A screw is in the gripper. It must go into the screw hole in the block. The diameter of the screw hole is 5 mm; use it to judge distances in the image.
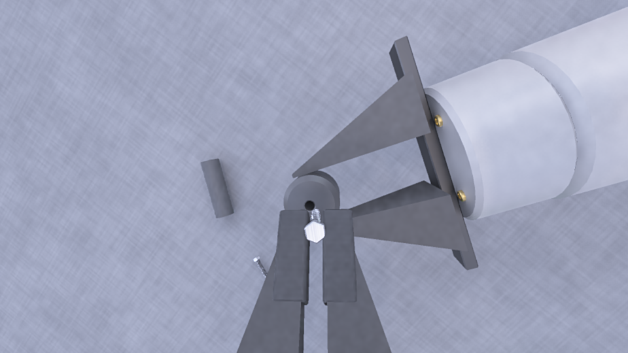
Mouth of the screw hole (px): (309, 206)
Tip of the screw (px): (315, 213)
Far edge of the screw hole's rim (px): (307, 210)
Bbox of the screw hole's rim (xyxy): [304, 200, 314, 211]
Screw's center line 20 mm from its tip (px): (315, 224)
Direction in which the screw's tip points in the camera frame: [0.03, -0.07, 1.00]
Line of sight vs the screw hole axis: 16°
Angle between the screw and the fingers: 54°
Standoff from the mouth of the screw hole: 11 mm
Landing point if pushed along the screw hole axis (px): (317, 206)
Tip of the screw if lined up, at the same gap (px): (306, 212)
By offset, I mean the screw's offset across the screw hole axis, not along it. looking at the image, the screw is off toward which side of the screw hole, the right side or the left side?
the right side
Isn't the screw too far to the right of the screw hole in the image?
Yes
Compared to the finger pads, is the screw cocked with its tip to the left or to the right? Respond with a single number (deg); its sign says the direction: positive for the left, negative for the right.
+3
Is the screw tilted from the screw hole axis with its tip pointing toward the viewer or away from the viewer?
Away
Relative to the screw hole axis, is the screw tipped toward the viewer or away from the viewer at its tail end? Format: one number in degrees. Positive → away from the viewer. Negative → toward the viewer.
-6
